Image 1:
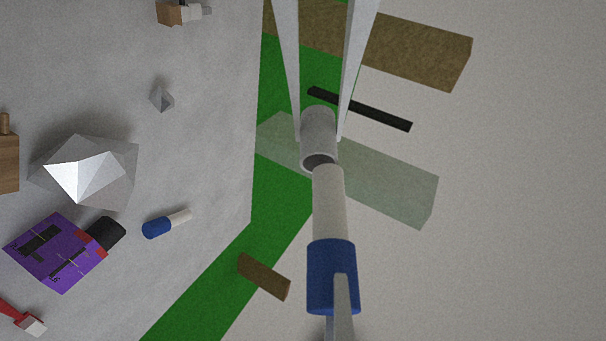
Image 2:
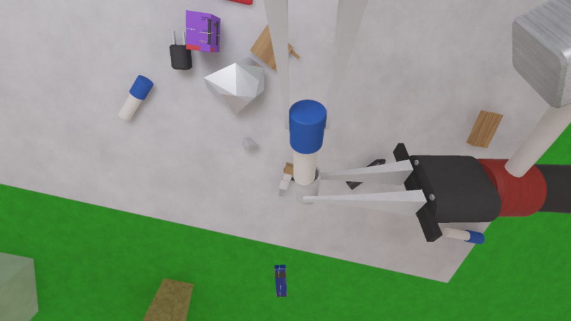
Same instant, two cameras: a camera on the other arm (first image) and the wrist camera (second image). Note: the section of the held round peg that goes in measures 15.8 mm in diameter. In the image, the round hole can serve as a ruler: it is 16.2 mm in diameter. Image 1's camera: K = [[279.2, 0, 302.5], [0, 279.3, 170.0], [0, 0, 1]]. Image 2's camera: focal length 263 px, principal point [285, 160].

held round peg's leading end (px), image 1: [327, 170]
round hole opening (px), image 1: [318, 163]
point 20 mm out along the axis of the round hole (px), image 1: [319, 199]
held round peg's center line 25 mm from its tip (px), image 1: [329, 215]
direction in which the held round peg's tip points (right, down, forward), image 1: [0.01, -0.83, 0.56]
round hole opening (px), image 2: [308, 173]
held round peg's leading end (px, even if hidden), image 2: [304, 177]
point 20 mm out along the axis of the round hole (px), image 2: [309, 157]
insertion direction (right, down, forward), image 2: [0.02, 0.62, 0.79]
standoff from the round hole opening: 1.6 mm
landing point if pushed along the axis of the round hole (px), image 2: [304, 178]
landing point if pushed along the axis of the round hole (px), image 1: [327, 167]
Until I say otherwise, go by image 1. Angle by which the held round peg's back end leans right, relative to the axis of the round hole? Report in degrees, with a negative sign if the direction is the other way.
0
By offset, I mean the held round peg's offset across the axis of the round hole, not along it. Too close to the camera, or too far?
Too far.
